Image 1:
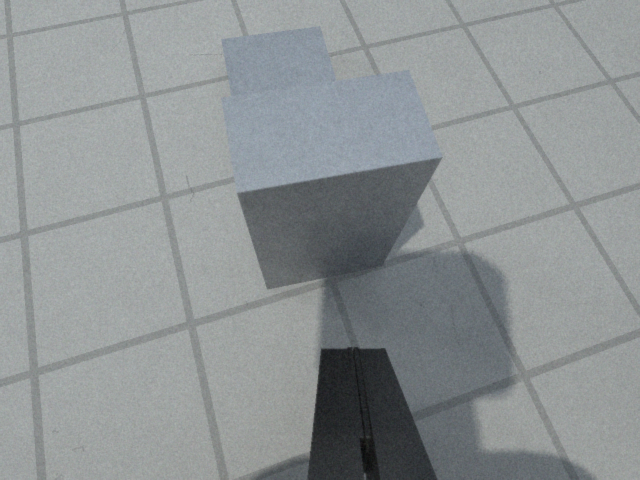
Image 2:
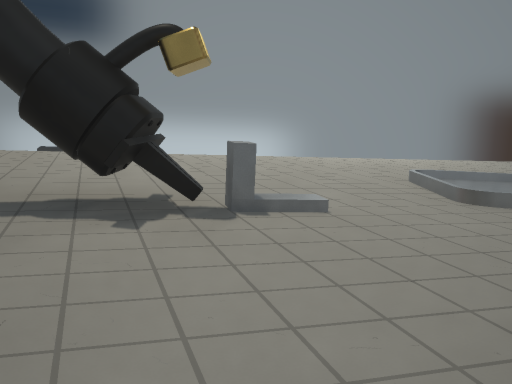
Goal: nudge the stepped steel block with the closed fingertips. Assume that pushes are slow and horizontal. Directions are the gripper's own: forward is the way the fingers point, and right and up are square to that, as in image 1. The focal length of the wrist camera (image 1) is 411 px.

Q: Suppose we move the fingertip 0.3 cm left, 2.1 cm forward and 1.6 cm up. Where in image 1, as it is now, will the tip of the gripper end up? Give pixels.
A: (332, 247)

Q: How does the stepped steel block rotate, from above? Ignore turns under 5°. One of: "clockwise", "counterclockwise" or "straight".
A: straight

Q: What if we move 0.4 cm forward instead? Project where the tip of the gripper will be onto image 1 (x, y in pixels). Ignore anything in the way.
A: (349, 350)

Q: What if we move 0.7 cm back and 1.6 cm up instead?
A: (360, 334)

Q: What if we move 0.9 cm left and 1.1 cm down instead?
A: (307, 400)
